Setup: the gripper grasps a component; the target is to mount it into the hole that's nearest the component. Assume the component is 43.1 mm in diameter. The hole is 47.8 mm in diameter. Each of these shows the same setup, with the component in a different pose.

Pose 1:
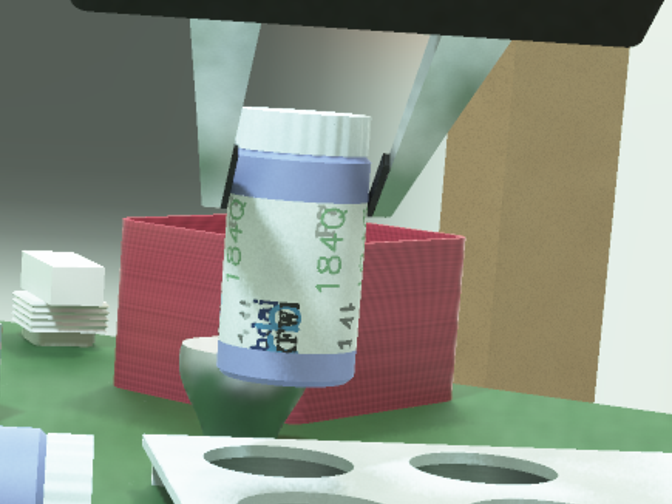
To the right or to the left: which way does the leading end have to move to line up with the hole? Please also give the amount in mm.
0.0 mm
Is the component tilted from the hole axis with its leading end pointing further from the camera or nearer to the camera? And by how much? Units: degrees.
1° nearer

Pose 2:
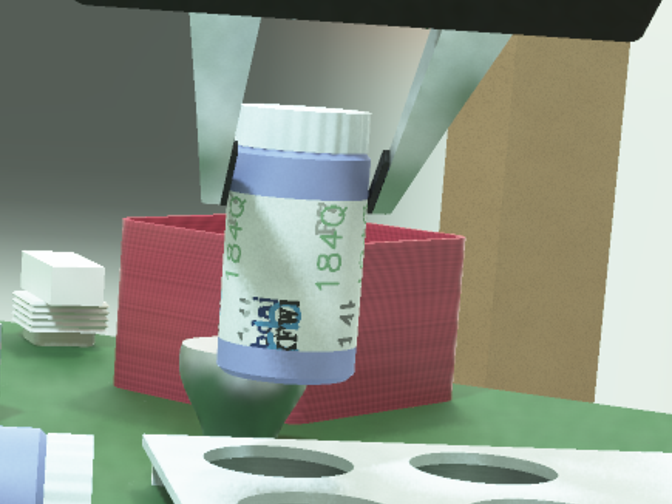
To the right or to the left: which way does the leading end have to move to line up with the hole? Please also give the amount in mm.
0.0 mm
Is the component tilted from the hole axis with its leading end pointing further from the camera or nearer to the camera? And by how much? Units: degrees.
0°

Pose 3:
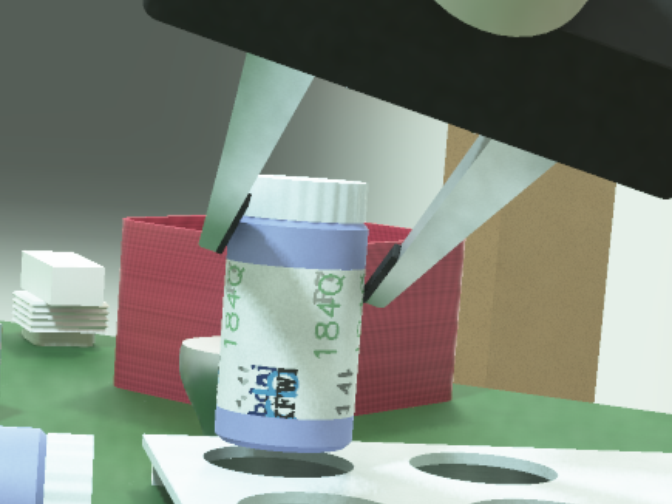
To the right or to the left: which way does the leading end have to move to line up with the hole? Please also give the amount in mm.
0.8 mm left
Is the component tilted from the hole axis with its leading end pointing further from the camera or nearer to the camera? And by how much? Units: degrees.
2° nearer

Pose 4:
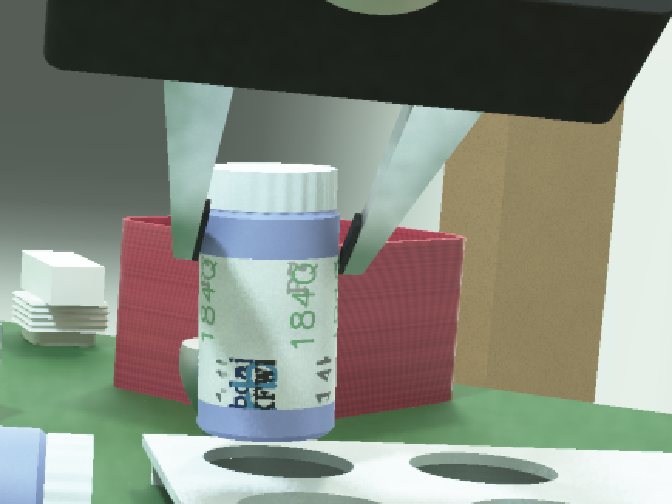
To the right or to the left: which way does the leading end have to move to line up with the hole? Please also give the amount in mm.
4.7 mm right
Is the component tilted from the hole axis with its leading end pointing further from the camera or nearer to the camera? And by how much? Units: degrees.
0°

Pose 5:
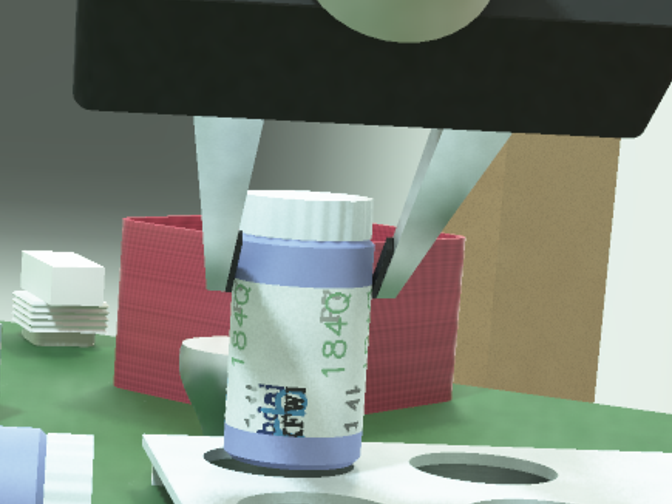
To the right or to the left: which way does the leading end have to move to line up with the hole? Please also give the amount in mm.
4.0 mm left
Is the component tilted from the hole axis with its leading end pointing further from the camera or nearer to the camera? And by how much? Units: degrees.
1° nearer

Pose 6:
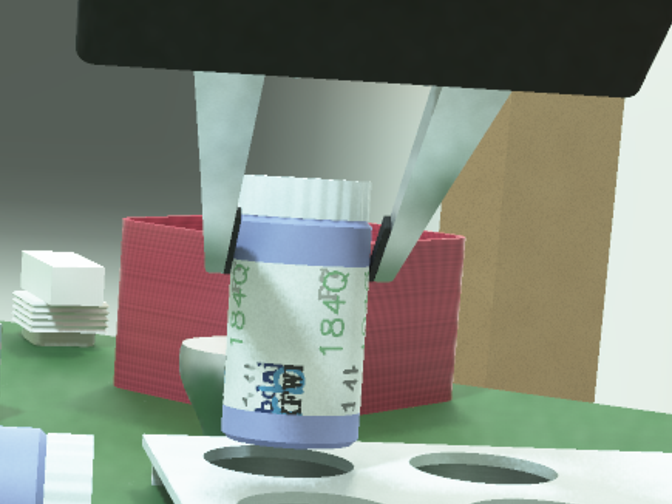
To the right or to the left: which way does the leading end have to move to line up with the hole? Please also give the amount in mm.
2.9 mm left
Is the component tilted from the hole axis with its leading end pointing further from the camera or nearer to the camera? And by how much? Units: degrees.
4° nearer

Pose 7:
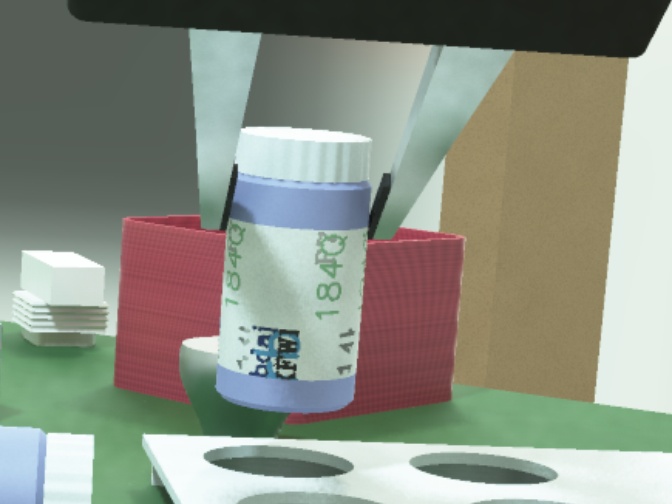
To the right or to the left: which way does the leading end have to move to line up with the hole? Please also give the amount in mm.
0.4 mm left
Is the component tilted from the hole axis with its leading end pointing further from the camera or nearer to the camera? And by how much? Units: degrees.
2° further
